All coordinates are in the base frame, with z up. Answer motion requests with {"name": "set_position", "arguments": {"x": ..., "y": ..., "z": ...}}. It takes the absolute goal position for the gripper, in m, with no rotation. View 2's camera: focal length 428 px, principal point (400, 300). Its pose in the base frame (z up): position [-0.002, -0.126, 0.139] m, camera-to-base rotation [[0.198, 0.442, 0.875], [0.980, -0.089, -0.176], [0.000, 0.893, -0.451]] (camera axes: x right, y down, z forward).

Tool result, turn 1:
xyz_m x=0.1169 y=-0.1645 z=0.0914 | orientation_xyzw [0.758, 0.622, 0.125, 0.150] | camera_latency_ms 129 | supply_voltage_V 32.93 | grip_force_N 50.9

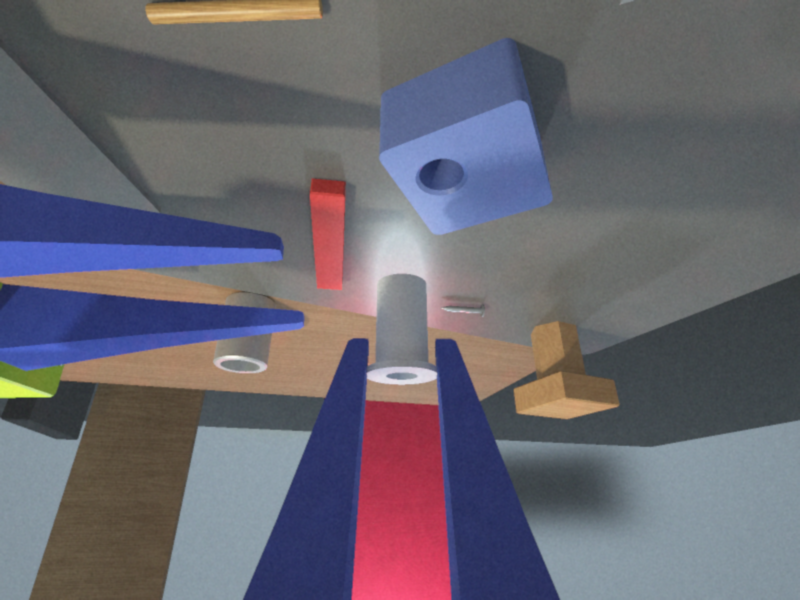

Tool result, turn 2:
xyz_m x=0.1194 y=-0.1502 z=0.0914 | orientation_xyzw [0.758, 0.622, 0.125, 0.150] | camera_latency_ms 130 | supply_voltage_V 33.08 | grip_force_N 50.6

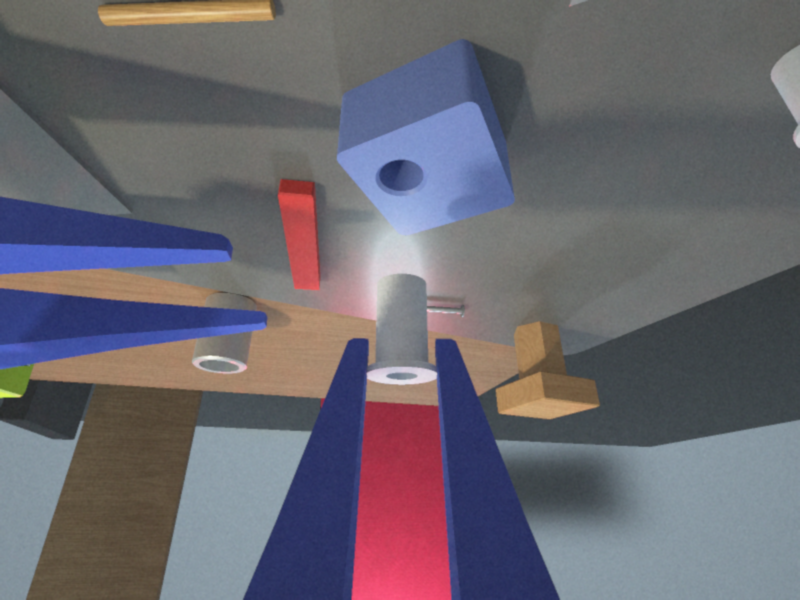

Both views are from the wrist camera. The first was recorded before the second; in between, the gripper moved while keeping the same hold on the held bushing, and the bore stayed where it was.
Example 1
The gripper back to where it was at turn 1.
{"name": "set_position", "arguments": {"x": 0.1169, "y": -0.1645, "z": 0.0914}}

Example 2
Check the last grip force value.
50.6 N

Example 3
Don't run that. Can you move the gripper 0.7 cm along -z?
{"name": "set_position", "arguments": {"x": 0.1194, "y": -0.1502, "z": 0.0844}}
